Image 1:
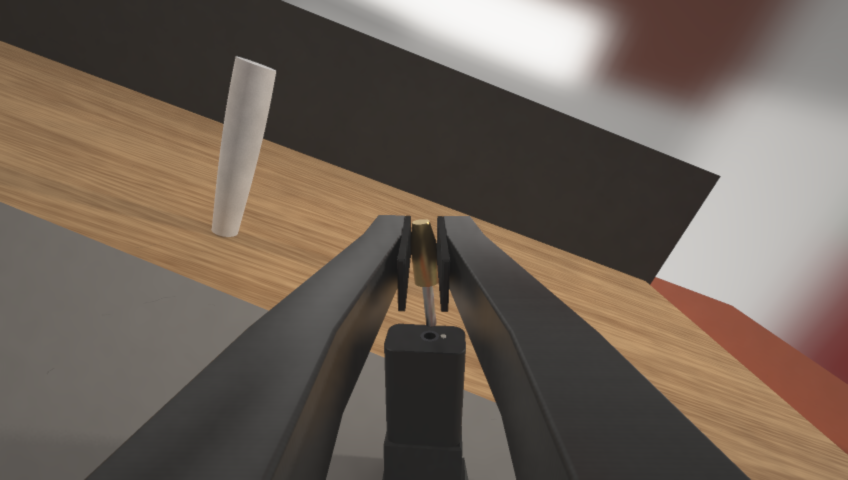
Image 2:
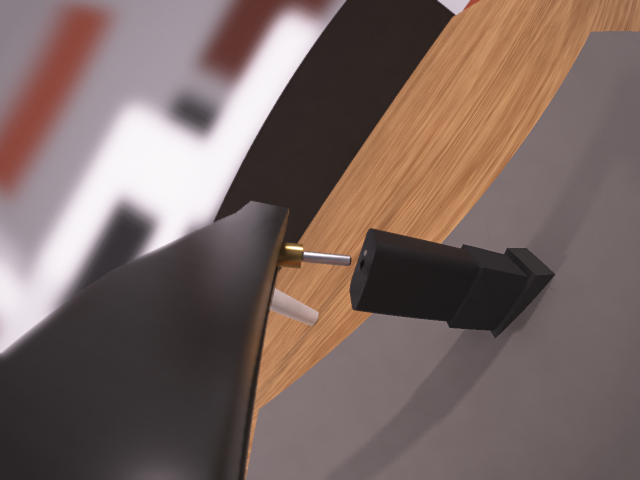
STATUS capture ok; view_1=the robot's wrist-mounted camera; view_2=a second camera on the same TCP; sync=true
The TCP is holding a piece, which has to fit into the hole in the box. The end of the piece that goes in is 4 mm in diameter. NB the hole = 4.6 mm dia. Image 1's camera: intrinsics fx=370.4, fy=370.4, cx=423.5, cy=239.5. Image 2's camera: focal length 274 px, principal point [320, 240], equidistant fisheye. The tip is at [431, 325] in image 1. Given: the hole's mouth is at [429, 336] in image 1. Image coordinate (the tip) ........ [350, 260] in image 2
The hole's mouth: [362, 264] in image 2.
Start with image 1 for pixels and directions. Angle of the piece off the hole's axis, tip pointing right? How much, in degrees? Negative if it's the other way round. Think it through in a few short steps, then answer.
Tip at [431, 325]
30 mm back along its center line: [423, 250]
If it were straight, that would be at [432, 249]
The difference has a component of 9.1 px left
At about 2.9 px/mm, that's 9.1 / 2.9 = 3.1 mm
Its back end leans asin(3.1 / 30) = 6° that way, so its tip points right
Answer: 6
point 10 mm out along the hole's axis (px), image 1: [430, 312]
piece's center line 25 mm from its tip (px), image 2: [282, 254]
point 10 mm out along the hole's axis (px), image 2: [336, 259]
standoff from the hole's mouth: 4.5 mm
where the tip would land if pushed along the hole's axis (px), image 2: [362, 263]
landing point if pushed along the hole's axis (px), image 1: [431, 335]
